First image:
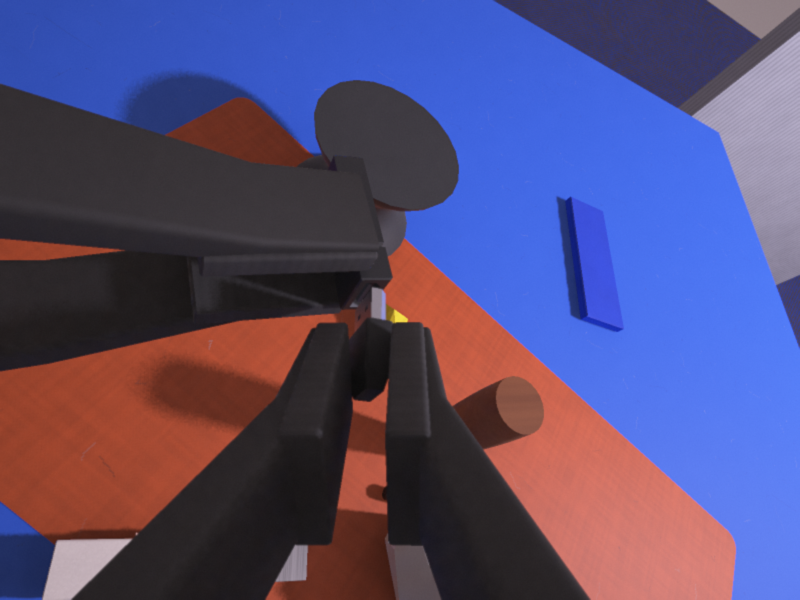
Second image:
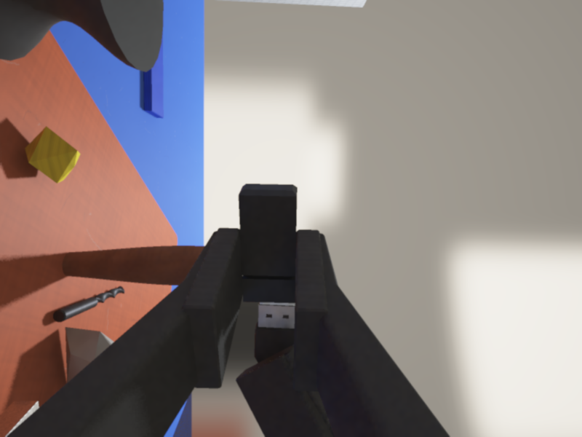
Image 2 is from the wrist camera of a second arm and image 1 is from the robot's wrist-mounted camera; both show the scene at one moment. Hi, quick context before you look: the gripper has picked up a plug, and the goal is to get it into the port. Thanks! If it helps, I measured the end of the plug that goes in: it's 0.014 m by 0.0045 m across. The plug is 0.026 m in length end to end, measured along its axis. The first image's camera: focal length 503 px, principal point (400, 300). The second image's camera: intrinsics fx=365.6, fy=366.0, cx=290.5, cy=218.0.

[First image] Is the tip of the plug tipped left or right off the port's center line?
Right

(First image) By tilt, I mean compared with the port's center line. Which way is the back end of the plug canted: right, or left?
It's canted left.

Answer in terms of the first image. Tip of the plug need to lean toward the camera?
Yes

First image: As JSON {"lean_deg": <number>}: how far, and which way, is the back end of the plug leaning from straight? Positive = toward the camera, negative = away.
{"lean_deg": 4.9}

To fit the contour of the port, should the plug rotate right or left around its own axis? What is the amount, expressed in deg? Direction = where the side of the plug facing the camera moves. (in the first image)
Right, 0.4°

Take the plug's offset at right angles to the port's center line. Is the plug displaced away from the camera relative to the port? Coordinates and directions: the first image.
No

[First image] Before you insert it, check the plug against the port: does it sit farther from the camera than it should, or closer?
Closer

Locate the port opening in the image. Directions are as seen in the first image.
(365, 295)

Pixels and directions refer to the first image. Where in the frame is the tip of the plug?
(371, 299)

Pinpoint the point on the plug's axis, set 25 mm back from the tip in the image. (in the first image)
(368, 390)

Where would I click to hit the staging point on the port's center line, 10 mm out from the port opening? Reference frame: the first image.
(373, 328)

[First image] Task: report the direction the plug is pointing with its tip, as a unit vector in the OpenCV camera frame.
[0.00, -0.89, 0.46]

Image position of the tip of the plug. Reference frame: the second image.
(278, 302)

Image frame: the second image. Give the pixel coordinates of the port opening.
(270, 295)

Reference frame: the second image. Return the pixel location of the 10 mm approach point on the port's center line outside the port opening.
(270, 317)

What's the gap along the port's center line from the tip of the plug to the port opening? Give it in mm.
2.9 mm

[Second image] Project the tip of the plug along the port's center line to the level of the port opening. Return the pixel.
(278, 296)

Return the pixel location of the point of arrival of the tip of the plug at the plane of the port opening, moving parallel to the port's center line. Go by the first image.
(369, 290)

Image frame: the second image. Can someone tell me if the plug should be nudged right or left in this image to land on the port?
It should be nudged left.

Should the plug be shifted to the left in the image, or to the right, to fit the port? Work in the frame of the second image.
It should be shifted to the left.
